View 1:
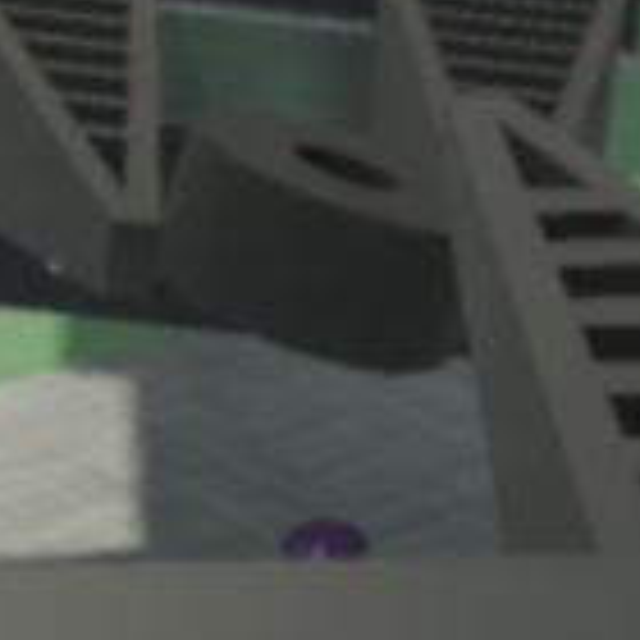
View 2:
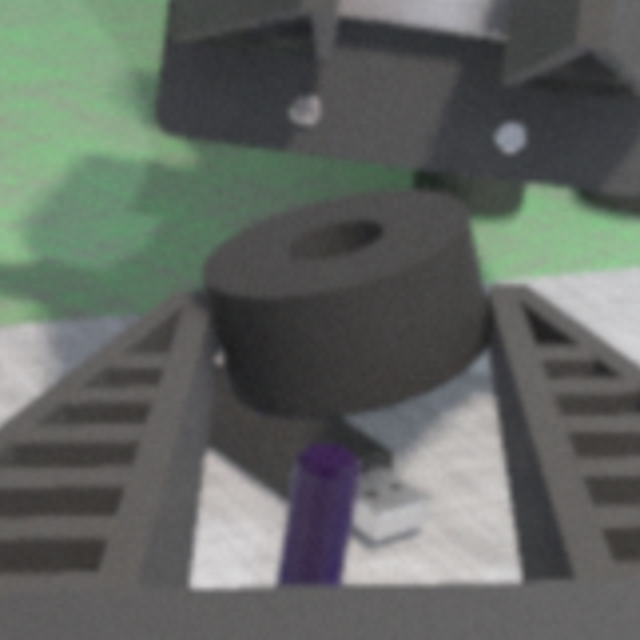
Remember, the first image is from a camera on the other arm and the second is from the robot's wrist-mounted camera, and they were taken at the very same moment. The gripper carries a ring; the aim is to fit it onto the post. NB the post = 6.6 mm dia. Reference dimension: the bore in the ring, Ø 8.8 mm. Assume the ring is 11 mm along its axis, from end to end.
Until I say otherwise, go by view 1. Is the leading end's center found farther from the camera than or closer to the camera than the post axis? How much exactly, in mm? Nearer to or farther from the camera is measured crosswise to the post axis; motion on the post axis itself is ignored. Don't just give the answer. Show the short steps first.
View 1: leading end at [298, 304], post at [324, 532]
View 2: leading end at [361, 356], post at [330, 455]
Let g be the gap along the axis, d the offset away from view 1's camera, and s the offset to the right in view 1
s ≈ -1.2 mm
In view 1 it looks 16.5 mm out along the axis: 0.92 g + 0.39 d = 16.5
In view 2 it looks 8.9 mm out along the axis: 0.9 g - 0.44 d = 8.9
Solving: g = 14.2 mm, d = 8.8 mm
=> Farther, 8.8 mm

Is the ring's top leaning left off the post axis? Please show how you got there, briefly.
Leading end at [298, 304]
10 mm back along its center line: [341, 182]
If it were straight, that would be at [293, 176]
The difference has a component of 47.8 px right
At about 13.27 px/mm, that's 47.8 / 13.27 = 3.6 mm
Its top leans asin(3.6 / 10) = 21° that way, so its leading end points left
=> No

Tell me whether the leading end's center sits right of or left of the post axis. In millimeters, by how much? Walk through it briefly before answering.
Leading end at [298, 304], post at [324, 532]
Gap along the axis ≈ 14.3 mm
Pushed straight on, it lands at [306, 485]
Its miss has a component of 16.3 px left
Scale that way ≈ 13.4 px/mm
Offset = 16.3 / 13.4 = 1.2 mm
=> Left, 1.2 mm
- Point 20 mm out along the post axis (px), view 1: [313, 266]
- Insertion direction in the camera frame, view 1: [0.04, 0.99, 0.11]
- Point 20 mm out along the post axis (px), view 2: [363, 260]
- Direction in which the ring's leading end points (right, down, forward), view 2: [0.21, 0.95, 0.23]
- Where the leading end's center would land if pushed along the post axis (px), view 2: [337, 501]

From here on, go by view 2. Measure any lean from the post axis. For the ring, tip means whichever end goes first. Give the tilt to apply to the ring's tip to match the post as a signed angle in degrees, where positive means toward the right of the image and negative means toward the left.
-21°

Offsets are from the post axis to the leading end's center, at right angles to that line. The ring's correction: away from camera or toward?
Away from the camera.

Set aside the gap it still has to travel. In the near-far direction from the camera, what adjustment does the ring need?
Move it farther from the camera.

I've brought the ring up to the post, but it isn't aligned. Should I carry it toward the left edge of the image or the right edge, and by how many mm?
The left edge, 1.3 mm
